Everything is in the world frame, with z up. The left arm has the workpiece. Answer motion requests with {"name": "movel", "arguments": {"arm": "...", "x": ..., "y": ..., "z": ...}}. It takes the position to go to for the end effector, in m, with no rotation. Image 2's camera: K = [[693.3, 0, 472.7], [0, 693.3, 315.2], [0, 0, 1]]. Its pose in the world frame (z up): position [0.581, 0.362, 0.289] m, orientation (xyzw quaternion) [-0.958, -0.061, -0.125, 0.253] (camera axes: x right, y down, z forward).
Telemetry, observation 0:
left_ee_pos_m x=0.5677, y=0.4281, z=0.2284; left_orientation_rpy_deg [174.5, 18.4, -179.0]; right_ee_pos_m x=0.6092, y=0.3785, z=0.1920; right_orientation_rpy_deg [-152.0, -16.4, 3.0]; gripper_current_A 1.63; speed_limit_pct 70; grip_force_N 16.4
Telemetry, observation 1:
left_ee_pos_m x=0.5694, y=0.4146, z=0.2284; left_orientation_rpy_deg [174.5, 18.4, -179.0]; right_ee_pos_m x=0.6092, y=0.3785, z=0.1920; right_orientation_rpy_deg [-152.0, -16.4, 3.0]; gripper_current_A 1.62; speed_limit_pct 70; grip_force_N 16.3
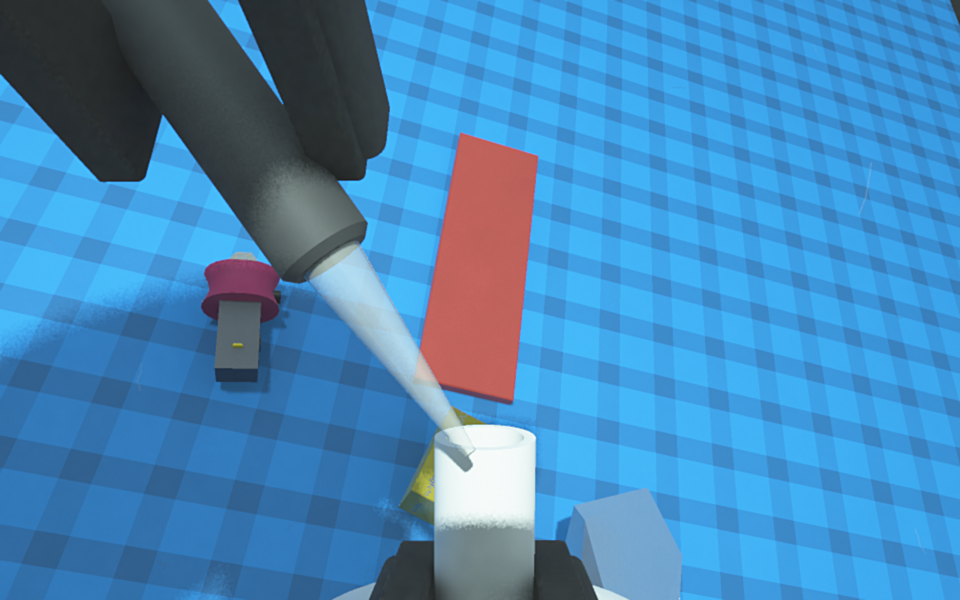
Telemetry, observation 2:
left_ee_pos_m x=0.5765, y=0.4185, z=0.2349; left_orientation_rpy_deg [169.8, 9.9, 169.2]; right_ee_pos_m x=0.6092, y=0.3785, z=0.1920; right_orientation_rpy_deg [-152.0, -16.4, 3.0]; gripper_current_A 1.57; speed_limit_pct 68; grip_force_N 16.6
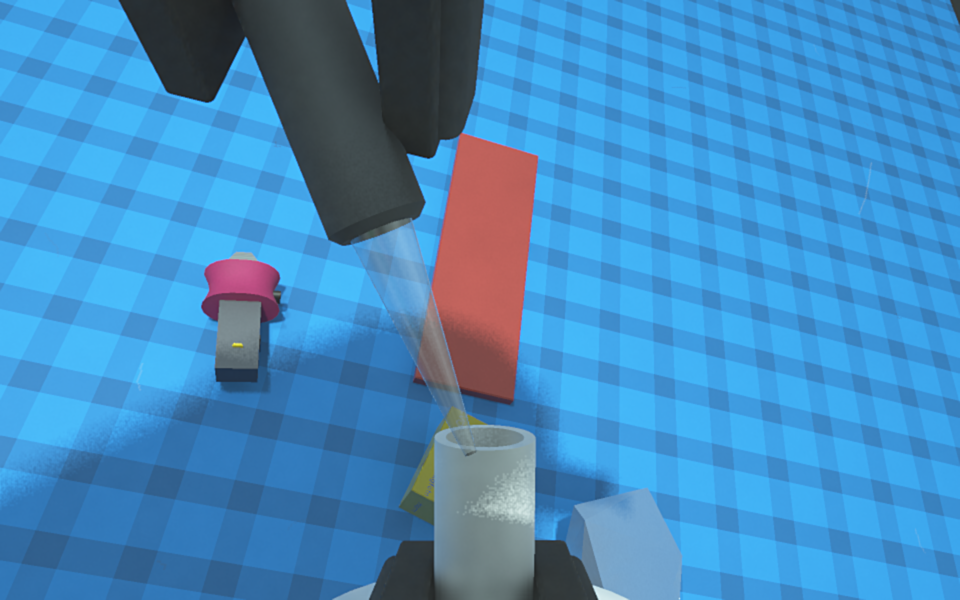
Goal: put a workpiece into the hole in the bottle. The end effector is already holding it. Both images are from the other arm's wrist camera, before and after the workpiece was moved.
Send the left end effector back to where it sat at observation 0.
{"name": "movel", "arguments": {"arm": "left", "x": 0.5677, "y": 0.4281, "z": 0.2284}}
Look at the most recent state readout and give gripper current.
1.57 A
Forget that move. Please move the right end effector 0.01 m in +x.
{"name": "movel", "arguments": {"arm": "right", "x": 0.6192, "y": 0.3785, "z": 0.1920}}
